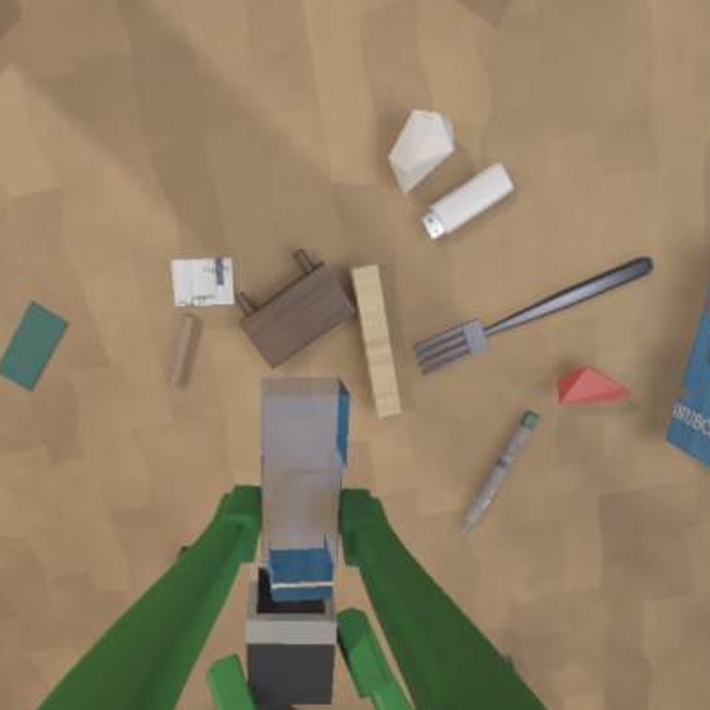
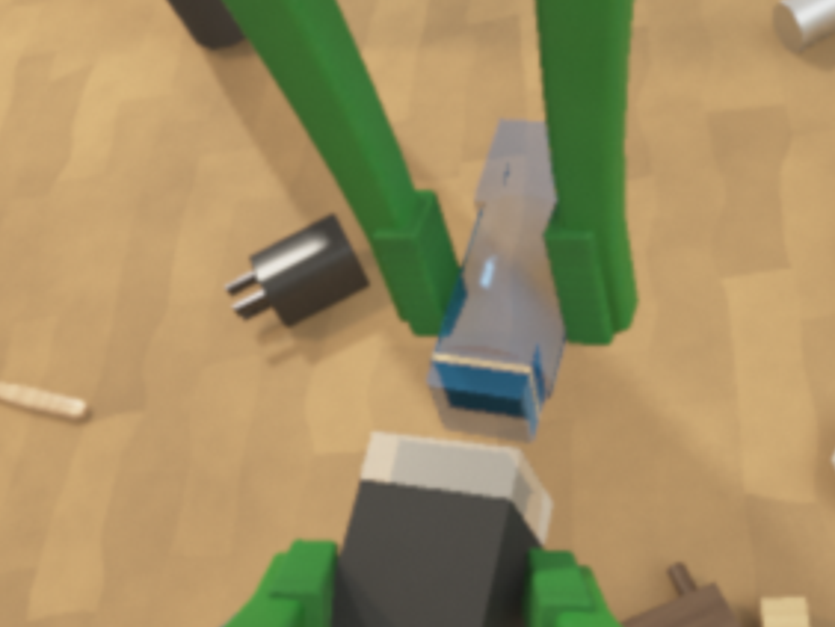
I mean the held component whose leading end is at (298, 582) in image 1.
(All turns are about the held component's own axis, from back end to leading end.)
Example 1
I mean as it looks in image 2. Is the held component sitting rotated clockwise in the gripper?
Yes
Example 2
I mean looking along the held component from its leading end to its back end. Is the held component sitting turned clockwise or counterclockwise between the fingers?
Clockwise
